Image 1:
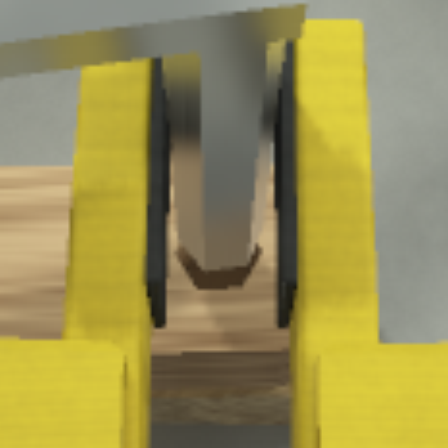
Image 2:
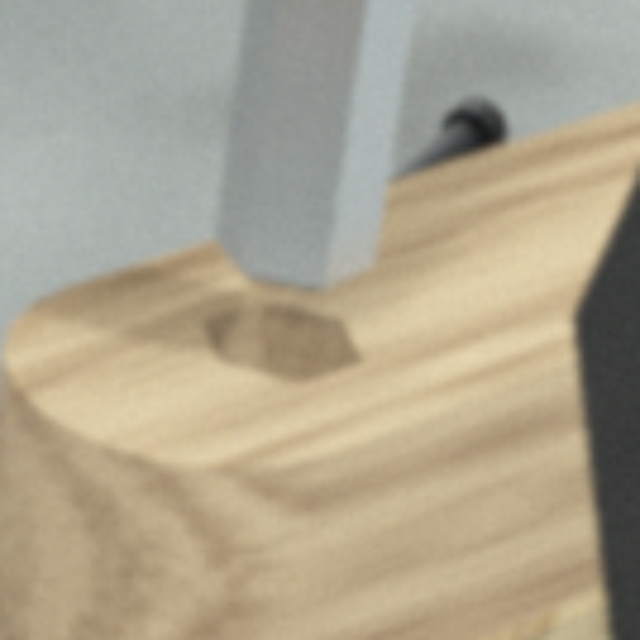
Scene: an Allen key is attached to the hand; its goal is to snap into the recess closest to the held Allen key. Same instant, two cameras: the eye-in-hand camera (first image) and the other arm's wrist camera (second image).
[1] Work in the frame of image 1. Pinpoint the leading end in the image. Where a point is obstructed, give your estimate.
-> (220, 234)

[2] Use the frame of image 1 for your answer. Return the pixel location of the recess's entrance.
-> (218, 252)

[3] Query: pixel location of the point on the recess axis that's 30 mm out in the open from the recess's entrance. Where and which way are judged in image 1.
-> (221, 135)

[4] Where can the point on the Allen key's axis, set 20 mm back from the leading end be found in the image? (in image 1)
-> (221, 159)

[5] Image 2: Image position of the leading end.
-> (292, 259)

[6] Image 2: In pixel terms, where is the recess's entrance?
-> (281, 340)

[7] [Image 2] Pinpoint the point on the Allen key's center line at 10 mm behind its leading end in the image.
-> (316, 98)

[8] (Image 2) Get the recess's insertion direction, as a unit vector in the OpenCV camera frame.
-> [-0.06, 0.85, 0.52]

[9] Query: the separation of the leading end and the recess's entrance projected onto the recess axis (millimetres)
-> 5

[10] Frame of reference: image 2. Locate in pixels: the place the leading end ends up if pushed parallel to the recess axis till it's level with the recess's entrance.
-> (280, 342)

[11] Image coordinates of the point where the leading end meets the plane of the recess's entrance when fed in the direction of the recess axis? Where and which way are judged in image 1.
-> (220, 251)

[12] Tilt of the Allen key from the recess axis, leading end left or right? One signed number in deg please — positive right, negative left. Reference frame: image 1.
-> 0

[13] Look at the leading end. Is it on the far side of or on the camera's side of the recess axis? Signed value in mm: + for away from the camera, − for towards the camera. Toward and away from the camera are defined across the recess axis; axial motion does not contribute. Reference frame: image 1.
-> 0

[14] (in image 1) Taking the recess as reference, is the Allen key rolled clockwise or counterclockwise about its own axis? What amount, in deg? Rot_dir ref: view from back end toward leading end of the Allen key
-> 8° counterclockwise

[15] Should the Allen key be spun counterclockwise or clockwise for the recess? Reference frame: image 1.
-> Clockwise
